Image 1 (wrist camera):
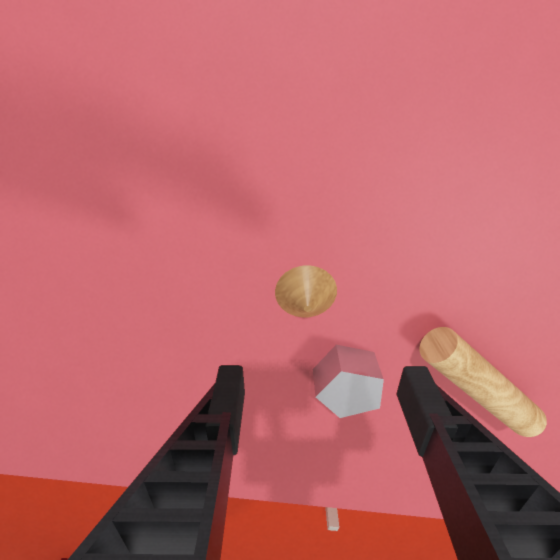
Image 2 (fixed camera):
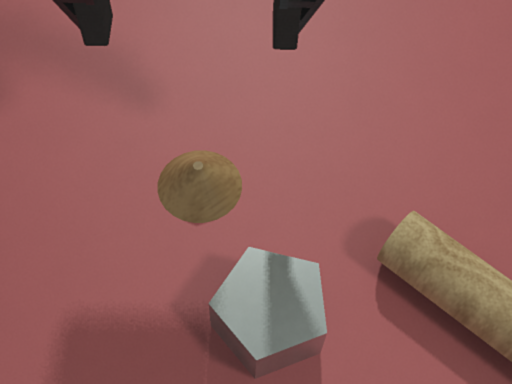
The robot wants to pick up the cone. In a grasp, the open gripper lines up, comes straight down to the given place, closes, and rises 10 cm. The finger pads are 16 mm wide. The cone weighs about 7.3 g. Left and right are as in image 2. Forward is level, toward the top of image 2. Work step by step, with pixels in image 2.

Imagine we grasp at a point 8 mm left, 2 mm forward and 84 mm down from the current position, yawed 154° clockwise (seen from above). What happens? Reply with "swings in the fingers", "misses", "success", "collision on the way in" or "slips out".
Open fingertips: [124, 163] and [243, 118]
Their height above the table: 14 mm
Way in: clear.
Between the pads: nothing. They close 4 mm short of it.
Answer: misses
